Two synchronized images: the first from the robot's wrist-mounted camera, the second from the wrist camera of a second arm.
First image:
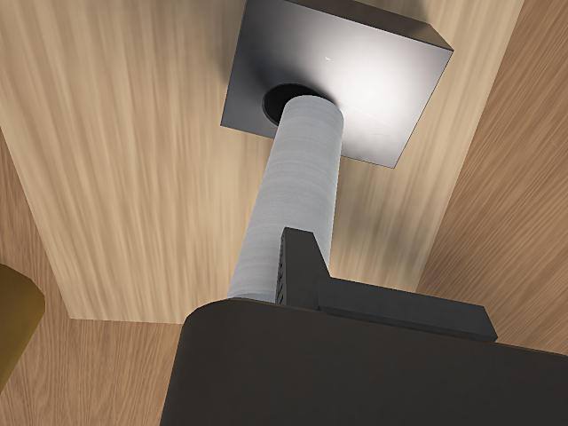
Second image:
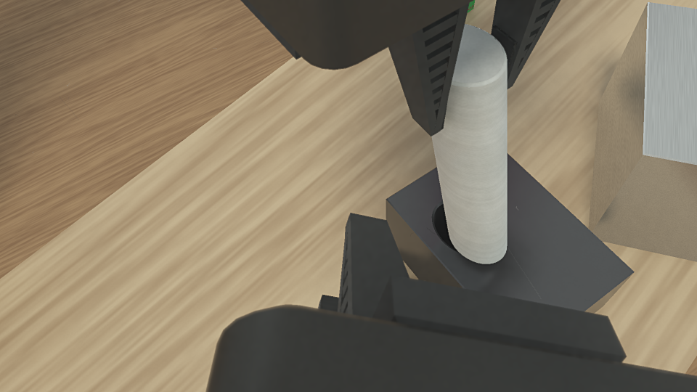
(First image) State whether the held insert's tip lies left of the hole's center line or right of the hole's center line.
right
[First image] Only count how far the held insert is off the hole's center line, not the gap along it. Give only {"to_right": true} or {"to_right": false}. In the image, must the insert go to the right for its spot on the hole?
{"to_right": false}
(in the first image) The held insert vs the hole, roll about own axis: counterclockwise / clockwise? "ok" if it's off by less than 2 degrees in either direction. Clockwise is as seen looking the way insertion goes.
ok
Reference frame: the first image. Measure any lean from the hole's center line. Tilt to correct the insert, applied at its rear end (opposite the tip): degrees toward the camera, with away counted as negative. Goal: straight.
5°
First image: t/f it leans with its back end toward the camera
false
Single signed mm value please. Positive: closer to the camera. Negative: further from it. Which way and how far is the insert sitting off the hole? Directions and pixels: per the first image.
-3
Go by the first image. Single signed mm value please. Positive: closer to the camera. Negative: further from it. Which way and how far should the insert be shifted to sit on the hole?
3
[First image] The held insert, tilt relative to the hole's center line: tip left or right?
right
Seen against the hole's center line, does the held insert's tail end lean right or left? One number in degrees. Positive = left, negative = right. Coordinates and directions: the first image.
9
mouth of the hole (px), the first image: [294, 108]
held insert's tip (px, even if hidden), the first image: [313, 116]
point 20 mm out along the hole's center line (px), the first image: [295, 127]
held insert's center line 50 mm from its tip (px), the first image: [300, 182]
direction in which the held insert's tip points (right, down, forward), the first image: [0.15, -0.68, 0.72]
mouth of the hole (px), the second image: [461, 226]
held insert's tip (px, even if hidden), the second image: [477, 237]
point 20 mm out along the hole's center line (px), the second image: [467, 203]
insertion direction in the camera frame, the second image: [0.05, 0.52, 0.85]
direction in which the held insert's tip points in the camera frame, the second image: [0.23, 0.53, 0.82]
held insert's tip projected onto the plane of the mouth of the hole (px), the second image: [476, 241]
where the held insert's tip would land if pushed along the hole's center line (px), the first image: [313, 112]
